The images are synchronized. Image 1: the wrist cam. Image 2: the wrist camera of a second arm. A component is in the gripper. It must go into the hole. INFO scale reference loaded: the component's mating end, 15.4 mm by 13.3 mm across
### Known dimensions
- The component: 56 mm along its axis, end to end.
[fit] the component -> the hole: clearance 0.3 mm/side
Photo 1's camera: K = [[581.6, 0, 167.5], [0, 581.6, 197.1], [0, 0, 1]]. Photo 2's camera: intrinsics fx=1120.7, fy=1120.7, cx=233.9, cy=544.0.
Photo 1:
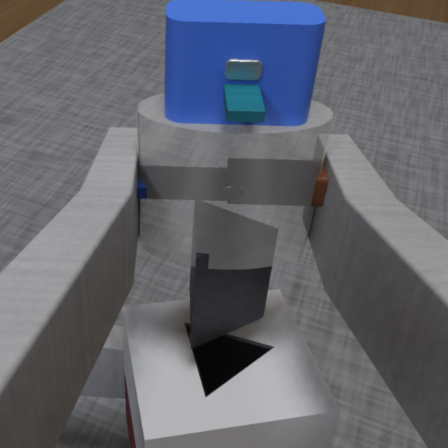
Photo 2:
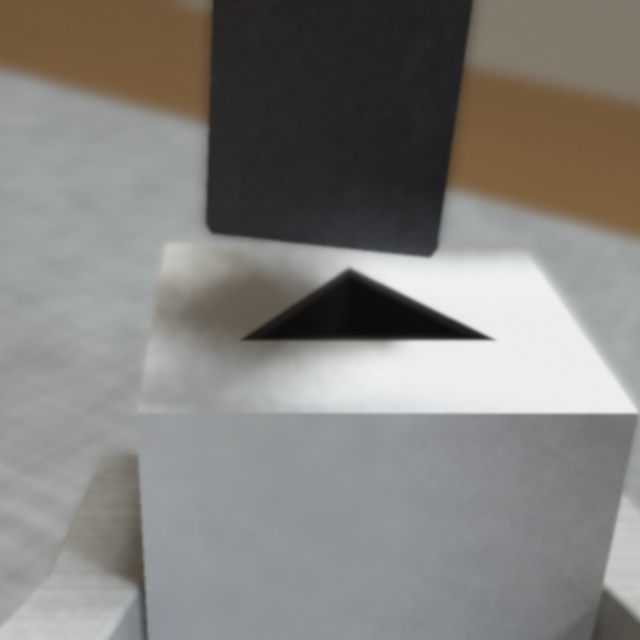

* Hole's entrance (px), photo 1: [221, 353]
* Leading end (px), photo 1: [214, 317]
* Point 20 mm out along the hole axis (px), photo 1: [230, 270]
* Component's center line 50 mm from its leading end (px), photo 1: [240, 56]
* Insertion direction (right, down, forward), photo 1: [-0.02, 0.83, 0.55]
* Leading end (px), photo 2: [327, 227]
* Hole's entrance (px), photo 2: [361, 313]
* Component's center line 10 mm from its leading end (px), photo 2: [341, 72]
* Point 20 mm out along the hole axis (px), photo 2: [380, 12]
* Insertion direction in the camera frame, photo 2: [0.00, 0.84, 0.54]
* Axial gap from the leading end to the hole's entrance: 6.6 mm
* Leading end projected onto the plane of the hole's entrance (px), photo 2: [323, 318]
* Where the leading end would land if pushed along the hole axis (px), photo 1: [212, 342]
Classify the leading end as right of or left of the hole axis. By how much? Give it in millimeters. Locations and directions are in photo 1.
Left, 1.9 mm
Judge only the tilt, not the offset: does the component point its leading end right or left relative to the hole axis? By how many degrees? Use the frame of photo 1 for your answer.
Left, 0.4°
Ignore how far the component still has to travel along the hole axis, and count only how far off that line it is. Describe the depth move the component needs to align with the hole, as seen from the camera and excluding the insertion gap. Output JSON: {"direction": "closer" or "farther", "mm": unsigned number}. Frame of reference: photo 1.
{"direction": "closer", "mm": 2.4}
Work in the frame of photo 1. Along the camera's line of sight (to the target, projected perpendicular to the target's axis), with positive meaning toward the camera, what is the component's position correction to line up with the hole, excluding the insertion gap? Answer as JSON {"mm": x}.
{"mm": 2.4}
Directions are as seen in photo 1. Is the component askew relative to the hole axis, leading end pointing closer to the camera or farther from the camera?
Farther
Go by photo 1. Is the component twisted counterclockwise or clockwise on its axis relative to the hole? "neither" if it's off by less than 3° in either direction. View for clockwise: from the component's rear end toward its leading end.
Clockwise
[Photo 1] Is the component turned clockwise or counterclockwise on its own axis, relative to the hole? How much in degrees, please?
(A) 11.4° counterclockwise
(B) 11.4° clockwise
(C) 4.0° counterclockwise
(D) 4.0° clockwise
B
